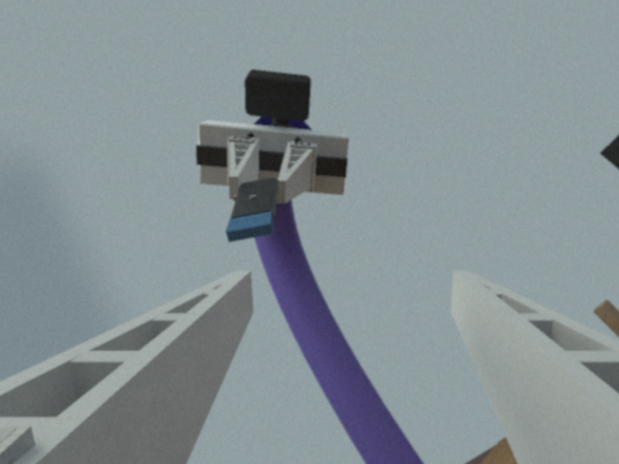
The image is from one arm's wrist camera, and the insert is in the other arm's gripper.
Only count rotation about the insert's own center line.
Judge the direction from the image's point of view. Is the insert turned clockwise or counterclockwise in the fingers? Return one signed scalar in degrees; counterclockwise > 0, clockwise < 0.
15
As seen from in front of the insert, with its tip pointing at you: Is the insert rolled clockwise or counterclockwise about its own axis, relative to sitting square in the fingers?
Counterclockwise
